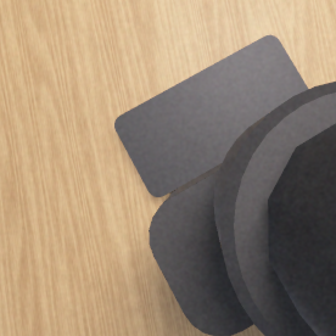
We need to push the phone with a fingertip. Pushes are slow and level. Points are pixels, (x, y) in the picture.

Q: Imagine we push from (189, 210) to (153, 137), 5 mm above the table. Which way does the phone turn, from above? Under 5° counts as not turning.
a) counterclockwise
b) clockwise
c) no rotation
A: b
